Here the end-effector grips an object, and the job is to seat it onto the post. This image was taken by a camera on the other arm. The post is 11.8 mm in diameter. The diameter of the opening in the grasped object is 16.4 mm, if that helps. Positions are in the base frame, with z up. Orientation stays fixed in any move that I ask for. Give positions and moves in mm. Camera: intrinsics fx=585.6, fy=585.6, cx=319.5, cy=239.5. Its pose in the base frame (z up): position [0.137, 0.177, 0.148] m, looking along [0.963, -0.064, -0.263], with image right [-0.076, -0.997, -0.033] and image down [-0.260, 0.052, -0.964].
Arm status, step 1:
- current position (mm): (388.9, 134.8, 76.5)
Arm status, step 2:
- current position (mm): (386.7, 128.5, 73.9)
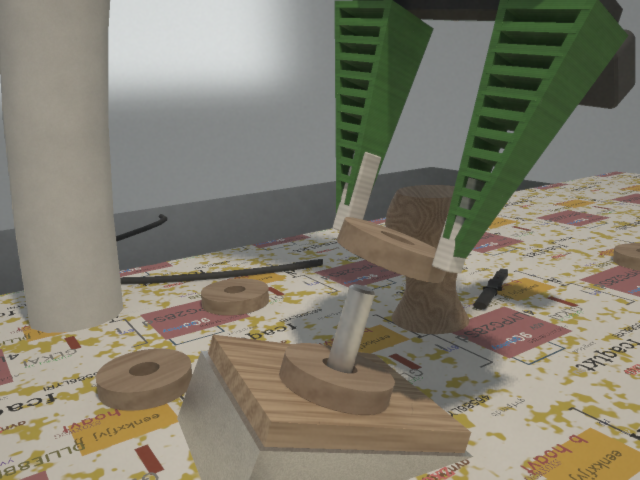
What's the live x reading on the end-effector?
386.7 mm
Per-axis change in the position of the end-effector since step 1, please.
(-2.2, -6.3, -2.6)
